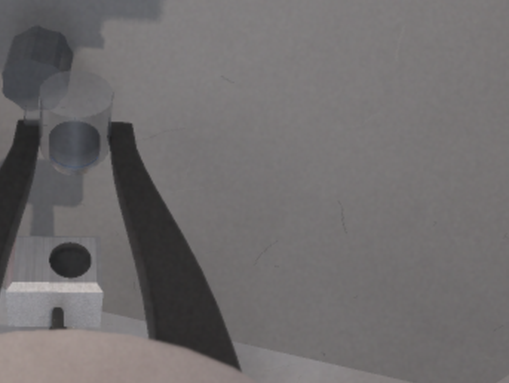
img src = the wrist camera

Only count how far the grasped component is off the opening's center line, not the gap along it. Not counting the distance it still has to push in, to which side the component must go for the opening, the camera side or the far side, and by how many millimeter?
To the far side, 3.4 mm.

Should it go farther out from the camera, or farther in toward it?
Farther out from the camera, 3.4 mm.

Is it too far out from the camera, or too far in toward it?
Too far in toward the camera, 3.4 mm.
